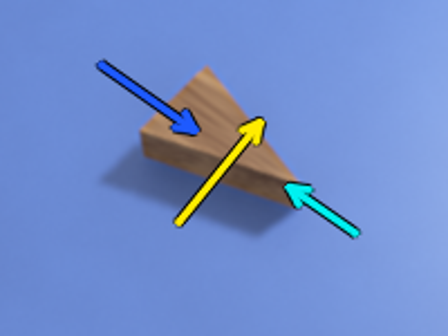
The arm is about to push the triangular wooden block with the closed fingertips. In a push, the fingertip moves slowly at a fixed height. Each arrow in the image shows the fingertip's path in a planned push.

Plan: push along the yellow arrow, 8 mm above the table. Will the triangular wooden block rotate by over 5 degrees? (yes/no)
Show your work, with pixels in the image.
The push goes from (178, 222) to (260, 122).
In the image, it goes mostly up.
The center of mass is at (215, 138).
The push's line passes right of the center of mass.
Pushing up, right of the center of mass, turns it counterclockwise.
Answer: yes
